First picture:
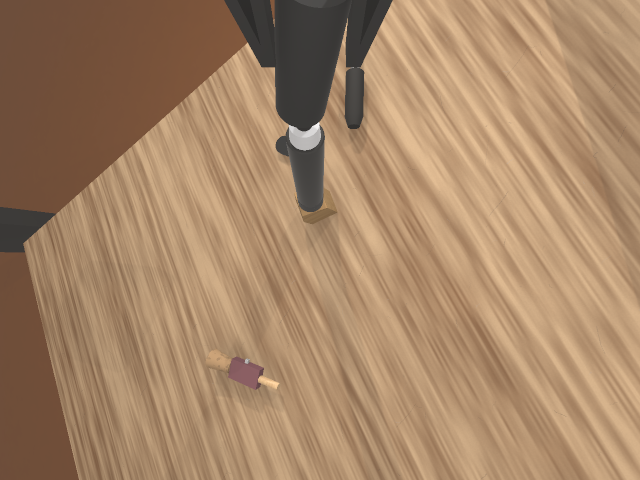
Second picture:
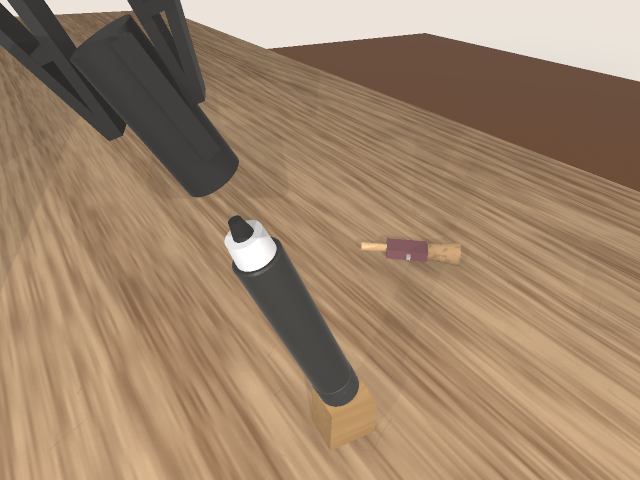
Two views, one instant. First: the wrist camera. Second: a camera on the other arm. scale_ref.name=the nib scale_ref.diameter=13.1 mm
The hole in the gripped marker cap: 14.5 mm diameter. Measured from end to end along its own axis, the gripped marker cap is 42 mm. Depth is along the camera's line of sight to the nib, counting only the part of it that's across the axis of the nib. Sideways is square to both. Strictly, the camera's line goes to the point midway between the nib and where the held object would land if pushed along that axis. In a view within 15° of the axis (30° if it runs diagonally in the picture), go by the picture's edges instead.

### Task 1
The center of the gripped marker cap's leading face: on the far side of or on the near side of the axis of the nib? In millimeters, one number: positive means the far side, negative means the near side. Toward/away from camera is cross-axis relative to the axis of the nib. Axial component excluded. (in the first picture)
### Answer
-5.0
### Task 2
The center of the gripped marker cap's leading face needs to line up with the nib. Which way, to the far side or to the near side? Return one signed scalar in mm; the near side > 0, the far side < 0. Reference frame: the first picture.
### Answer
-5.0
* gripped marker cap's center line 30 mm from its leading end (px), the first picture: (309, 26)
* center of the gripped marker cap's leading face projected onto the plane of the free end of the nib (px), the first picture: (302, 127)
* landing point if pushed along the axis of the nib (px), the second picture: (234, 209)
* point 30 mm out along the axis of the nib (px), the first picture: (297, 49)
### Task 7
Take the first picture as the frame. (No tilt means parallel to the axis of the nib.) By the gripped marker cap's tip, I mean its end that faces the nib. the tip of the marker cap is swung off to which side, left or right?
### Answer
left
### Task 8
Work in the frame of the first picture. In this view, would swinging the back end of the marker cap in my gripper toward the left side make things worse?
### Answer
No
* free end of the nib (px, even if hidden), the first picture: (303, 114)
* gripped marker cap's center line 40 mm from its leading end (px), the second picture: (106, 44)
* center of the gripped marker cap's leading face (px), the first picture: (300, 105)
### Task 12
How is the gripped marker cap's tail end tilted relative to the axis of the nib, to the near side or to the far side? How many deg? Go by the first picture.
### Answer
near side, 1°
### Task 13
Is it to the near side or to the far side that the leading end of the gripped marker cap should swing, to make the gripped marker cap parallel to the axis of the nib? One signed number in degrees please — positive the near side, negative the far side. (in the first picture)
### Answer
1
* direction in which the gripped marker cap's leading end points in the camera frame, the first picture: [-0.13, 0.21, 0.97]
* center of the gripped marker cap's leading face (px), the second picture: (213, 176)
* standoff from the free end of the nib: 12.3 mm
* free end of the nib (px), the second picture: (234, 220)
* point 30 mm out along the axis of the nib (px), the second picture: (178, 130)
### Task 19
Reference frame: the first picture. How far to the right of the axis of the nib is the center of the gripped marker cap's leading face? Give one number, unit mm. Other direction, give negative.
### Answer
-0.6
